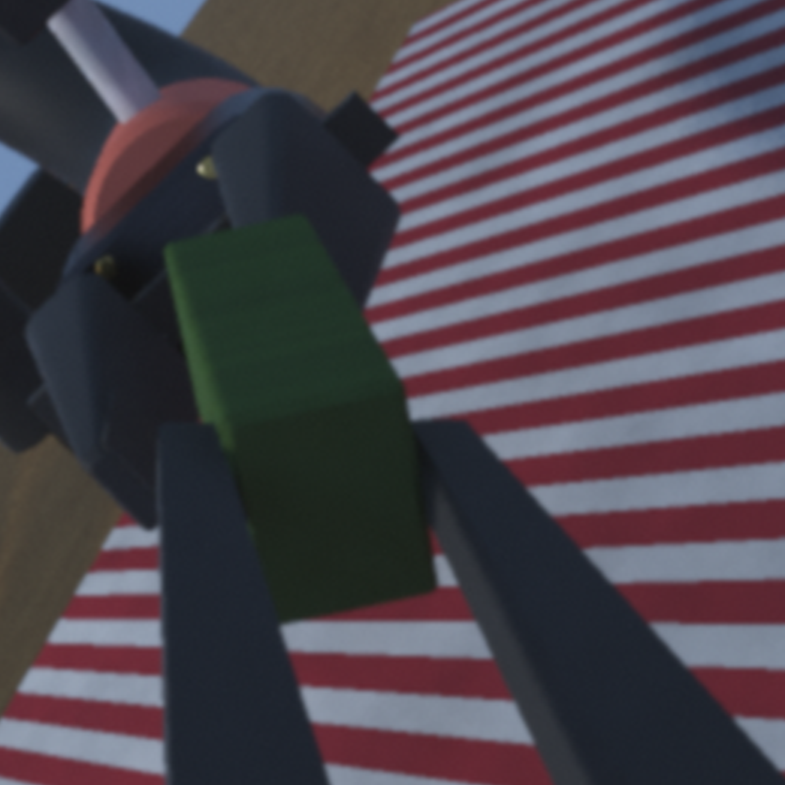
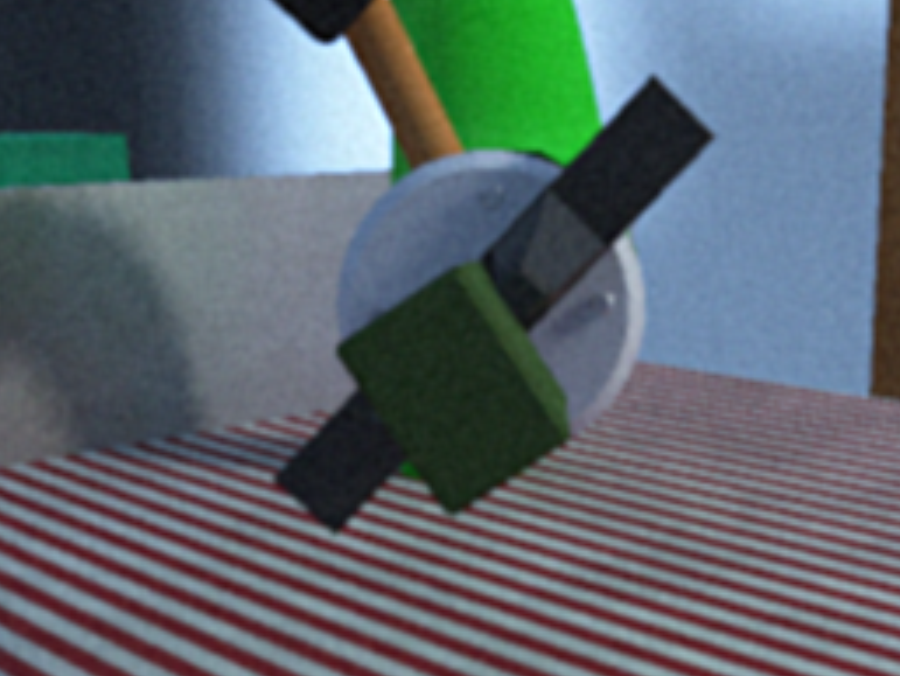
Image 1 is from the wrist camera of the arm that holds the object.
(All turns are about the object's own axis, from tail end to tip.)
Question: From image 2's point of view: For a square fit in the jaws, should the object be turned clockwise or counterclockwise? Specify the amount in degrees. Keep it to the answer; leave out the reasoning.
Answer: Counterclockwise, 13°
